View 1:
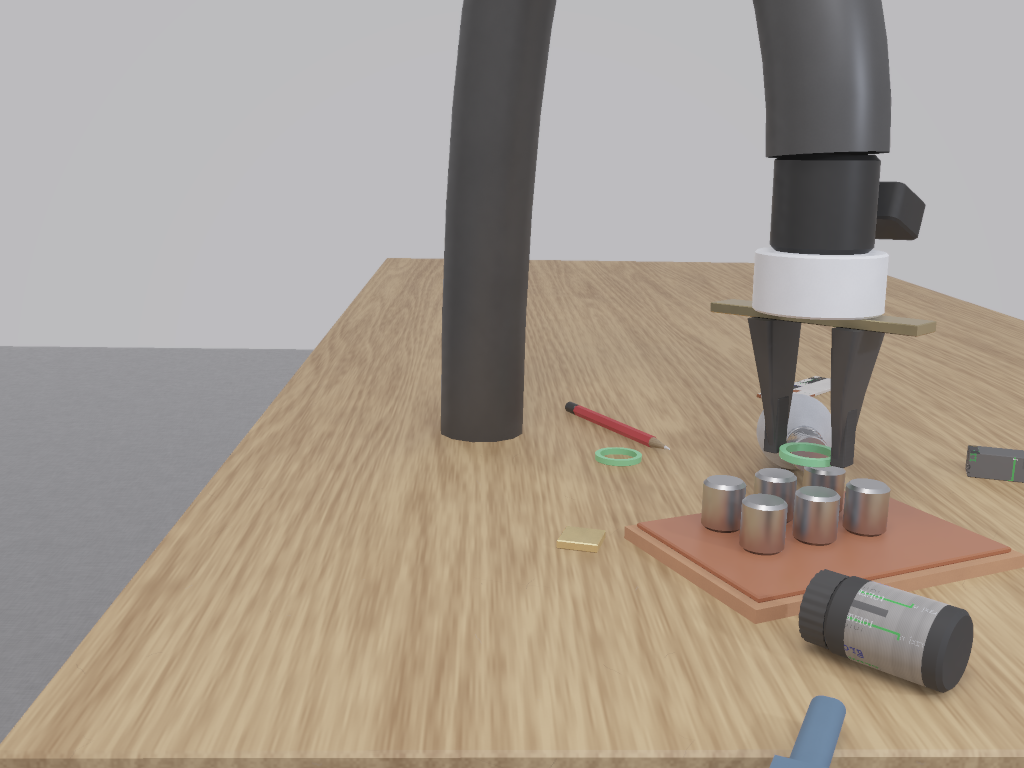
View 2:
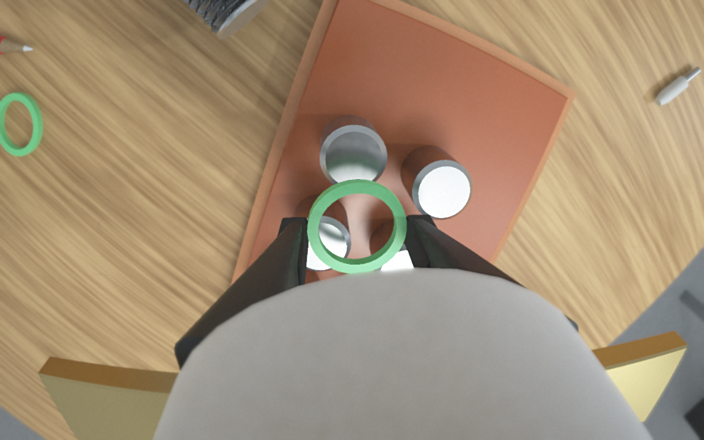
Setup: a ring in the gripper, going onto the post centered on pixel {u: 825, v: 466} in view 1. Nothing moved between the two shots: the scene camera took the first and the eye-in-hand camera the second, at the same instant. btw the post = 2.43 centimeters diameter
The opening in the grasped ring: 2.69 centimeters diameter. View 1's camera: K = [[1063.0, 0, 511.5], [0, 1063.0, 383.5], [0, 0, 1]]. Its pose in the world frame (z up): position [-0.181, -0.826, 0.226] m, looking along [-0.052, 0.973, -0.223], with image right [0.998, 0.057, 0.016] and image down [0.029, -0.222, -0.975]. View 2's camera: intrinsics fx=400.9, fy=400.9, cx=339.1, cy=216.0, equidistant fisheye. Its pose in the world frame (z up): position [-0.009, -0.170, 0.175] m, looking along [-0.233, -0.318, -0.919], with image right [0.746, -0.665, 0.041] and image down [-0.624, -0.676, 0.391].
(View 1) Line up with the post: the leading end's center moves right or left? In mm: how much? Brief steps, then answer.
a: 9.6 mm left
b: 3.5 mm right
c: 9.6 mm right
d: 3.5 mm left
Leading end at [808, 458], post at [825, 466]
Gap along the axis ≈ 9.4 mm
Pushed straight on, it lands at [807, 473]
Its miss has a component of 16.8 px left
Scale that way ≈ 1.75 px/mm
Offset = 16.8 / 1.75 = 9.6 mm
So: c
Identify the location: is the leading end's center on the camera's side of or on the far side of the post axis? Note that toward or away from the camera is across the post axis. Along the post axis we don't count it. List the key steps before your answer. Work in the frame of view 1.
View 1: leading end at [808, 458], post at [825, 466]
View 2: leading end at [356, 225], post at [354, 159]
Let g be the gap along the axis, d the offset away from view 1's camera, and s the offset to the right in view 1
s ≈ -9.6 mm
In view 1 it looks 3.7 mm out along the axis: 0.96 g + 0.28 d = 3.7
In view 2 it looks 22.1 mm out along the axis: 0.27 g - 0.94 d - 0.2 s = 22.1
Solving: g = 9.3 mm, d = -18.8 mm
So: camera's side
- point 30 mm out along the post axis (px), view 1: [829, 417]
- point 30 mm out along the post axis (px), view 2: [362, 187]
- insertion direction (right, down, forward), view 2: [-0.04, -0.39, 0.92]
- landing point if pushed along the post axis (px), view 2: [354, 214]
